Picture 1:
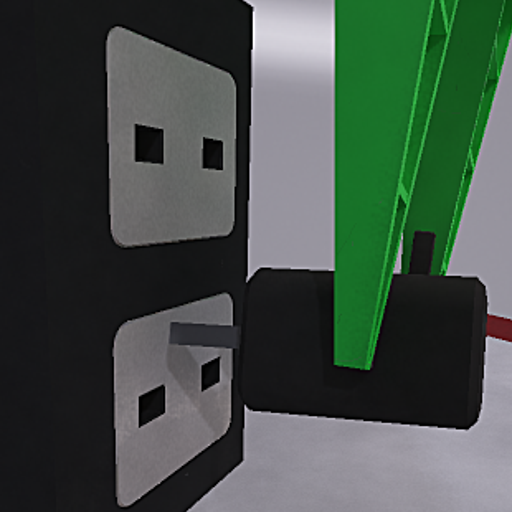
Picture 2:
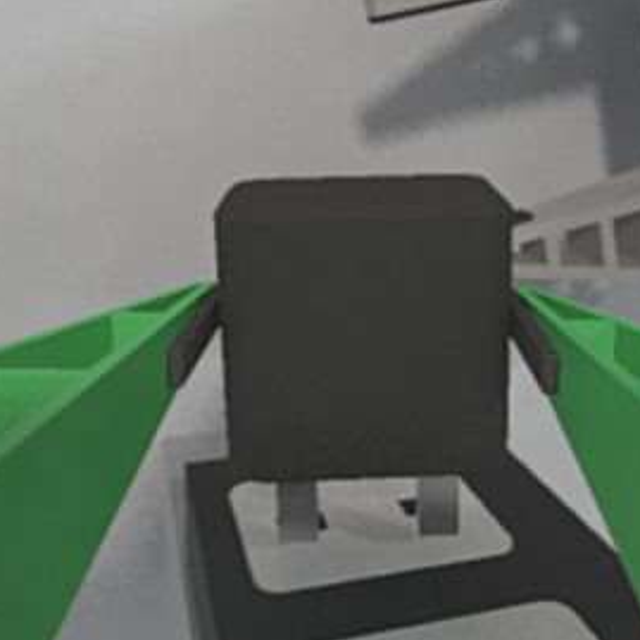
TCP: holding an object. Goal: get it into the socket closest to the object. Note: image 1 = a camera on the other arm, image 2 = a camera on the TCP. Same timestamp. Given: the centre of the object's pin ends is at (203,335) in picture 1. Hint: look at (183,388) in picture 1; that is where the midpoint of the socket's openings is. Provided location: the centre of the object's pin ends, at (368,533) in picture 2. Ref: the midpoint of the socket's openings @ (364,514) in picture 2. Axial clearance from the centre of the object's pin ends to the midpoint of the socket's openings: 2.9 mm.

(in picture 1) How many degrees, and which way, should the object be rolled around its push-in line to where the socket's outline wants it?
14.3° counterclockwise.
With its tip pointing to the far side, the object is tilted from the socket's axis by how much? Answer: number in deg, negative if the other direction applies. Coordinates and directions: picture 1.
-1.5
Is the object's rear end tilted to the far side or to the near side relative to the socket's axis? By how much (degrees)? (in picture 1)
Far side, 1.5°
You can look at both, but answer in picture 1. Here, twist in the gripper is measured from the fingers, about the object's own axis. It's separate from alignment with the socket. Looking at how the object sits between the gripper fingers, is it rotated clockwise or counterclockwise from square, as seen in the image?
Counterclockwise
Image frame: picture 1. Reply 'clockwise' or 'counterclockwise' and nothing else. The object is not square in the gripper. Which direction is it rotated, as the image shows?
counterclockwise
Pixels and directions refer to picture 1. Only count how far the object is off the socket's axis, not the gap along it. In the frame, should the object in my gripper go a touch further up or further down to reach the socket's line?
down
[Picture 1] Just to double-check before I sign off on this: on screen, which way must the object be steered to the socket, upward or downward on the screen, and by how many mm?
Downward, 11.0 mm
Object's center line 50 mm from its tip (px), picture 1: (450,352)
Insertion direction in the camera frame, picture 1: [-0.97, -0.11, 0.22]
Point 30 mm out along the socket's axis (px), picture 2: (365,348)
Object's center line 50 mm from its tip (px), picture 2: (362,229)
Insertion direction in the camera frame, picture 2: [-0.01, 0.99, 0.17]
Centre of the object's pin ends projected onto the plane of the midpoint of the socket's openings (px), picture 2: (368,550)
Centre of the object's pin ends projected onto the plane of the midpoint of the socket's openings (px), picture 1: (190,334)
